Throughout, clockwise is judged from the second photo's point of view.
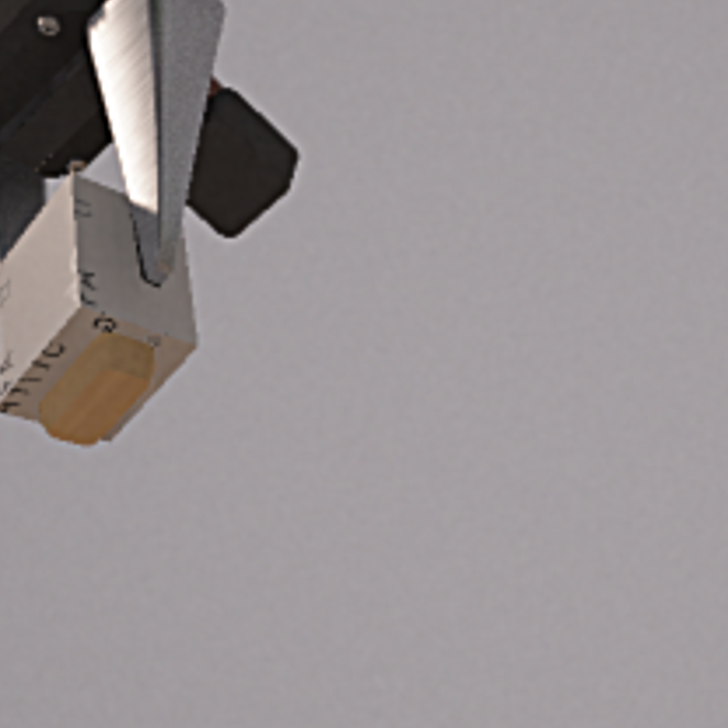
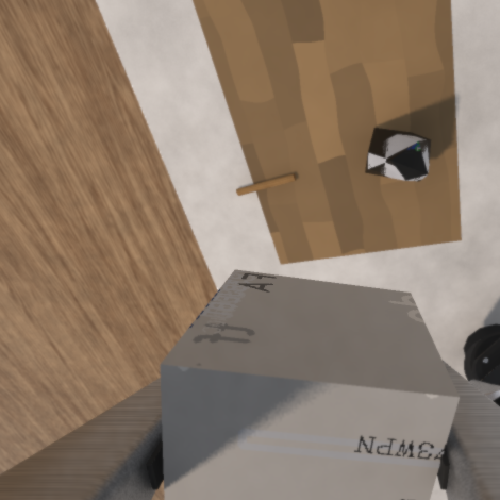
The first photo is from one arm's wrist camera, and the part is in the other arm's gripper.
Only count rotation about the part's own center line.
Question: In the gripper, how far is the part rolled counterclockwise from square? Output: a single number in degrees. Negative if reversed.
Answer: -9
